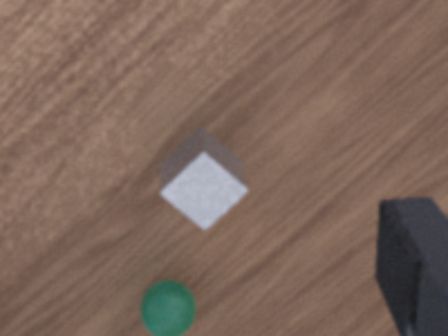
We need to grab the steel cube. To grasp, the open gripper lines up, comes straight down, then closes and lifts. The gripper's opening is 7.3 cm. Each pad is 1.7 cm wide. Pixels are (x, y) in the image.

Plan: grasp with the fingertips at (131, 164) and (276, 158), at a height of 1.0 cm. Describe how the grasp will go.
It's held firmly, and lifts cleanly.
